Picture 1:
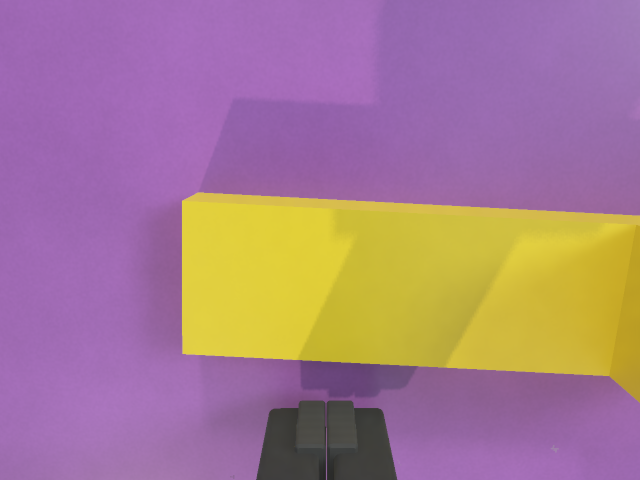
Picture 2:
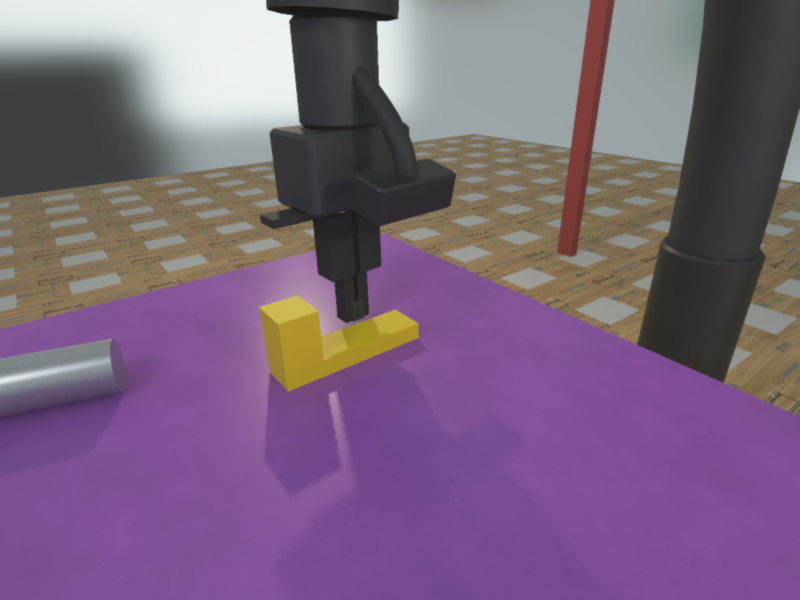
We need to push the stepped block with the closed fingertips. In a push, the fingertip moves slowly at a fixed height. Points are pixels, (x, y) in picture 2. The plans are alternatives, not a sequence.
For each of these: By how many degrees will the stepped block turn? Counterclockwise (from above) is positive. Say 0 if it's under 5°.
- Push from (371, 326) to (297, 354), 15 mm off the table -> 0
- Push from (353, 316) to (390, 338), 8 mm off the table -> -33
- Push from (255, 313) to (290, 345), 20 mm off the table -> 15
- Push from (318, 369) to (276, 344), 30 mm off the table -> -18
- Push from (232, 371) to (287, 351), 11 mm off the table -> -6
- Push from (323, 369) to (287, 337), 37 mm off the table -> -11
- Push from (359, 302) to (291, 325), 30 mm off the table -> 9
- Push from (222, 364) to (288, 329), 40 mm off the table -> 0
